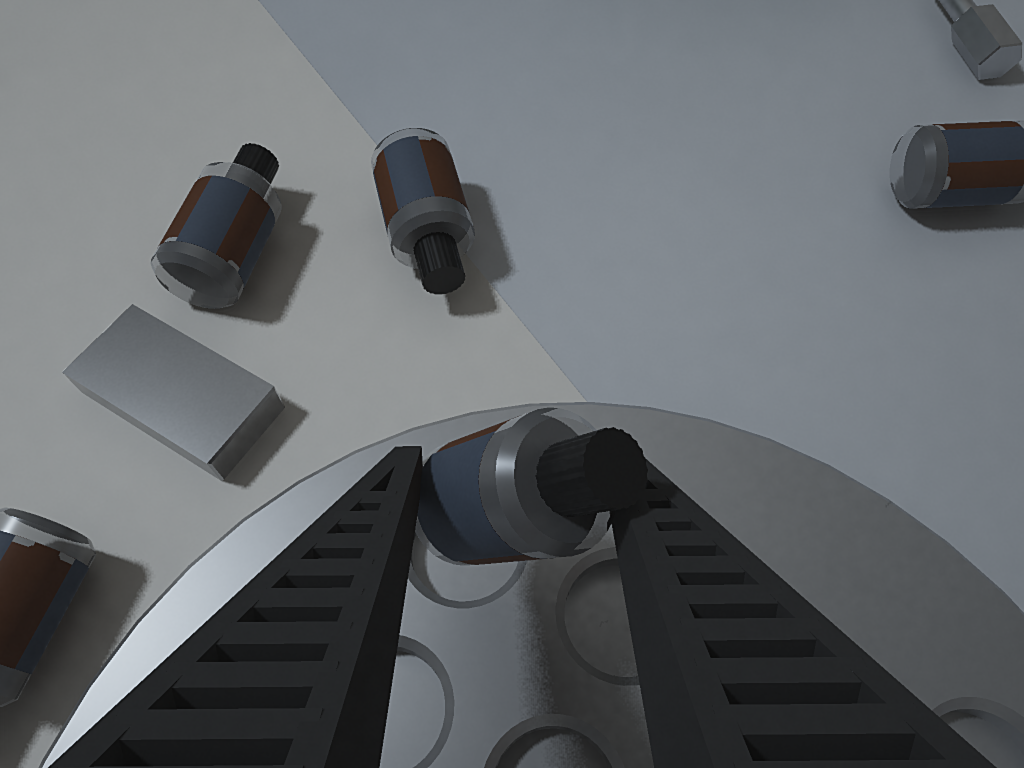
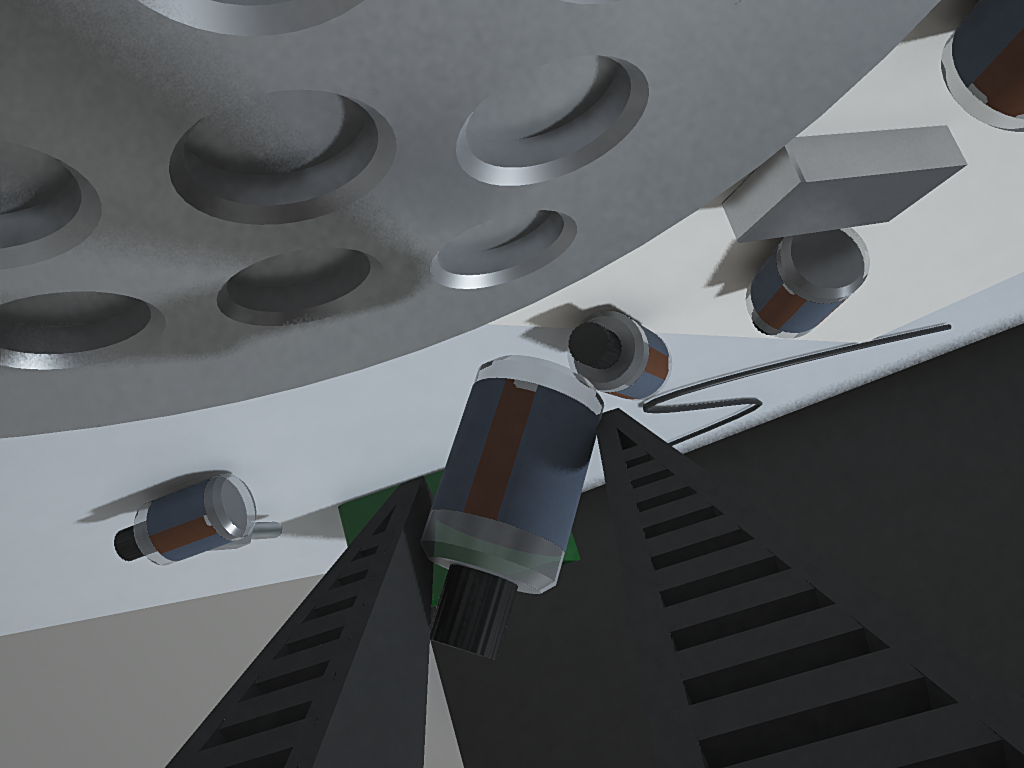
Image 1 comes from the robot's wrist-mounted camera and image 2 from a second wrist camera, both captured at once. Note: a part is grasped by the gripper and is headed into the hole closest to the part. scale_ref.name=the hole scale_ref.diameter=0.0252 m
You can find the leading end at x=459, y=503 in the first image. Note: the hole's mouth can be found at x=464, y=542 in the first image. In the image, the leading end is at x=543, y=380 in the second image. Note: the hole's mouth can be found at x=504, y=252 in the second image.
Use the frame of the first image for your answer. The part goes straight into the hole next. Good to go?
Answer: Not yet. Tilt the part's back end 28° to the left and 20° away from the viewer, pivoting on its leading end. Move the part 1.0 mm away from the viewer. Then guide it straight in.
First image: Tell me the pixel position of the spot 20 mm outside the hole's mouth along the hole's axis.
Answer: x=459, y=510
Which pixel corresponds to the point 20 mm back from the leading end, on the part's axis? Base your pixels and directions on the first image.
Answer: x=513, y=491
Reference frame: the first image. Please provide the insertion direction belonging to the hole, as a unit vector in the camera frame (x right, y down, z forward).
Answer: [0.00, 0.49, 0.87]
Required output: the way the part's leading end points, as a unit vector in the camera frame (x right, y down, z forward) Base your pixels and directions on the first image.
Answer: [-0.52, 0.23, 0.82]
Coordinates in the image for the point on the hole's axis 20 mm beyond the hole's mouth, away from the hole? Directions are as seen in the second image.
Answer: x=535, y=348
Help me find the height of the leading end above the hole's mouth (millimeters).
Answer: 26.5
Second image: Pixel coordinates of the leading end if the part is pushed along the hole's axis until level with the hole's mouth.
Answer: x=500, y=251
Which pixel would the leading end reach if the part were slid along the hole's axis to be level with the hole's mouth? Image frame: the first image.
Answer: x=466, y=546
